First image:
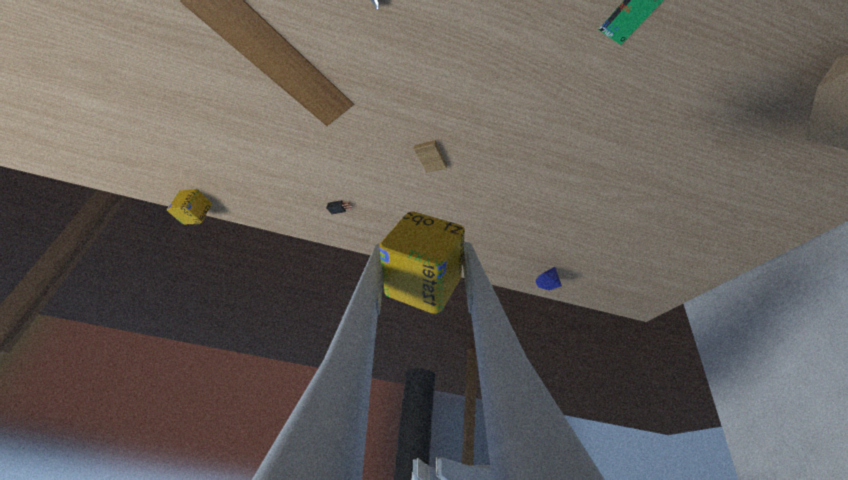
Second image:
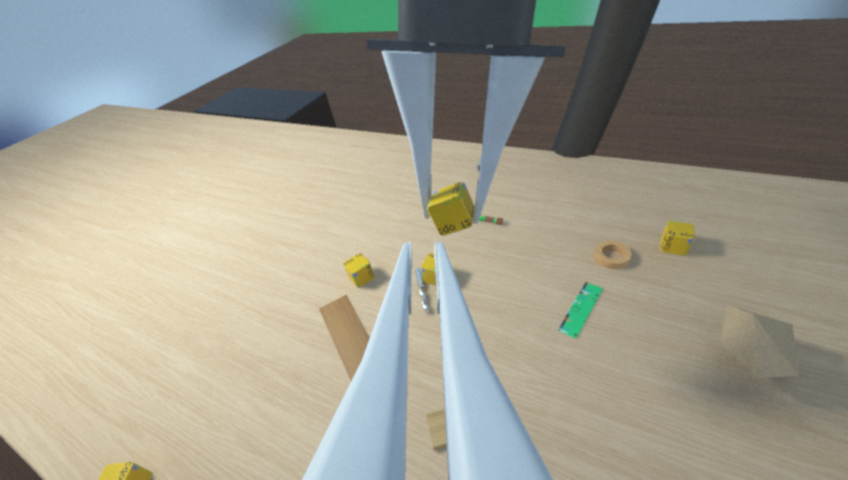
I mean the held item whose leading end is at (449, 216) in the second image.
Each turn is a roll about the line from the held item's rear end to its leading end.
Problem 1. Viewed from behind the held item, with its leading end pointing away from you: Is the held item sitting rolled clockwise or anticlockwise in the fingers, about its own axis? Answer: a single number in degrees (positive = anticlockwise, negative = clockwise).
-26.8

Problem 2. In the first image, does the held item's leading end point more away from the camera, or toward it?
Away

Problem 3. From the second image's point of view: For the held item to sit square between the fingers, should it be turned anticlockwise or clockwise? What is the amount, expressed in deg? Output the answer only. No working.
Clockwise, 26.8°
